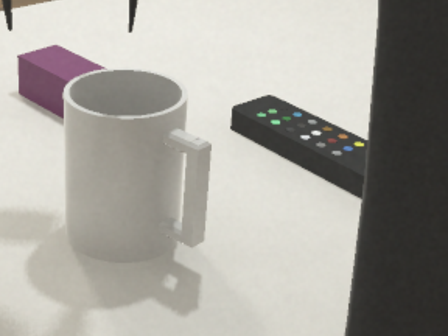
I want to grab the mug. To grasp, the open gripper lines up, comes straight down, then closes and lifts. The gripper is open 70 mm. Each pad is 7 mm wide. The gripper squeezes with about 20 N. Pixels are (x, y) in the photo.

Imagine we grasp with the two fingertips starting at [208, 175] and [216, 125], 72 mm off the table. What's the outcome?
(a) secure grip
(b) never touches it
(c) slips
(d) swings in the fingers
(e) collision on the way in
c
